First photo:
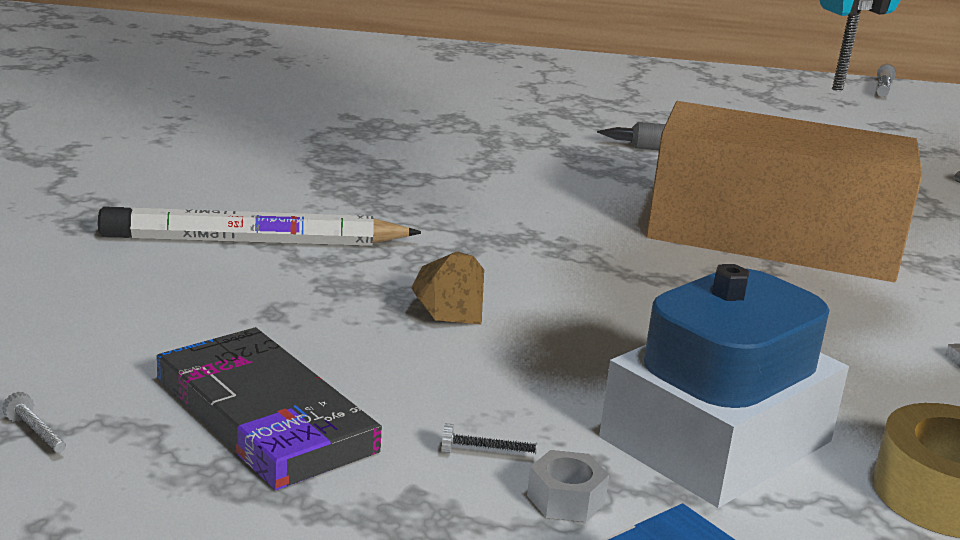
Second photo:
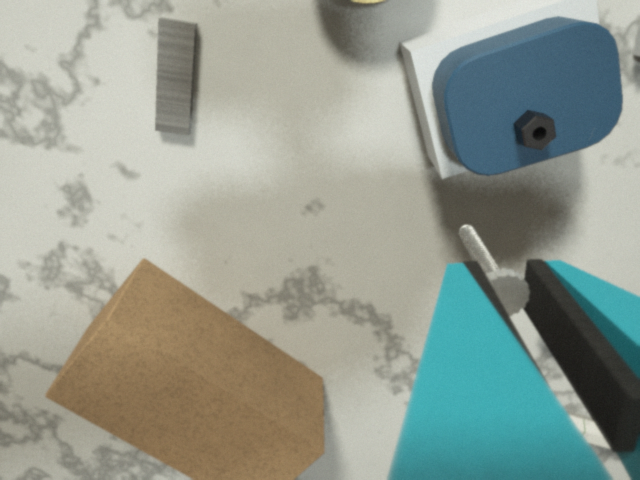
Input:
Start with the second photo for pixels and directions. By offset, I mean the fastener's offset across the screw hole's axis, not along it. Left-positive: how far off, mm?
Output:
27.6 mm

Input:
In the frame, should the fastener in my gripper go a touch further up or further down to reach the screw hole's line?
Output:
up

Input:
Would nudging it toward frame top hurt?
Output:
No

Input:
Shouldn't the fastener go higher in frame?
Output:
Yes
